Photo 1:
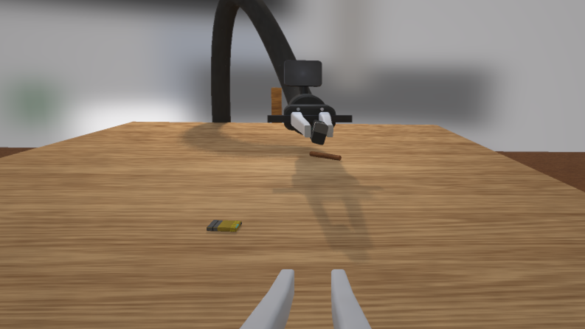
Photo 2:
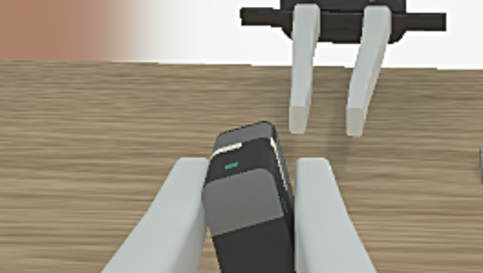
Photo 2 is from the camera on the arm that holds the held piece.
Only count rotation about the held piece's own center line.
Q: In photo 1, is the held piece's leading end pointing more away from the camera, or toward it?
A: toward

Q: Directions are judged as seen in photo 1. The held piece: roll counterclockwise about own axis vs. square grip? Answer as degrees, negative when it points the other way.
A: -15.5
